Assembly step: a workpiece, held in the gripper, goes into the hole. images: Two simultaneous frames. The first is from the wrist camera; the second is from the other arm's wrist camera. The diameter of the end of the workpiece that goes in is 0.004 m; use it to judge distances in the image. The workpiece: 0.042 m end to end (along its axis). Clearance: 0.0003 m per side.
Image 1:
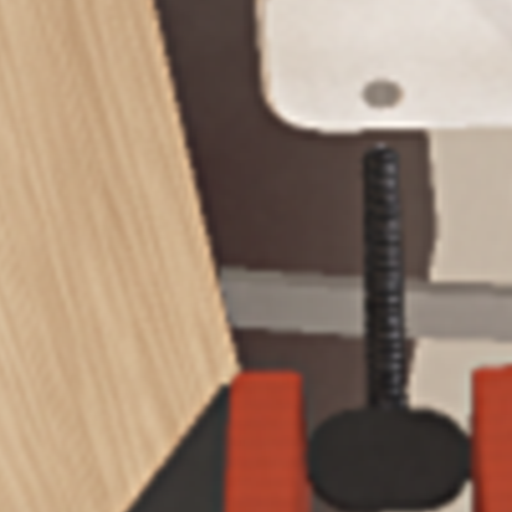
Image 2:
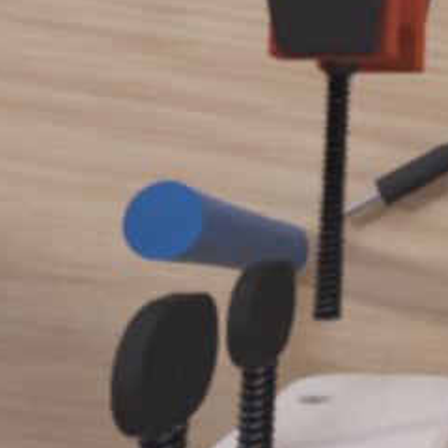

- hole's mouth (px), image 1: x=381, y=95
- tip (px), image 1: x=380, y=156
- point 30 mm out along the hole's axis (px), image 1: x=388, y=315
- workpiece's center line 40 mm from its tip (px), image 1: x=389, y=488
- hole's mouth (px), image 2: x=316, y=398
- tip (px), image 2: x=327, y=318
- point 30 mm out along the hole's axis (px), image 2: x=328, y=161
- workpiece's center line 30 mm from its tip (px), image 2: x=338, y=88
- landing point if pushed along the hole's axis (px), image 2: x=323, y=397
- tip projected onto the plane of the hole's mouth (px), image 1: x=378, y=90
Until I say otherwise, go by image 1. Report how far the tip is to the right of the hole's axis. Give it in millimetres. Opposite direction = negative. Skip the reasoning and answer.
-0.3
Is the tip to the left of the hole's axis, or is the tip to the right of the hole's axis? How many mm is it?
left, 0.3 mm
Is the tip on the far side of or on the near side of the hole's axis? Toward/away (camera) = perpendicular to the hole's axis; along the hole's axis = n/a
near side
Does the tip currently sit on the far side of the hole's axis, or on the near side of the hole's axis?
near side
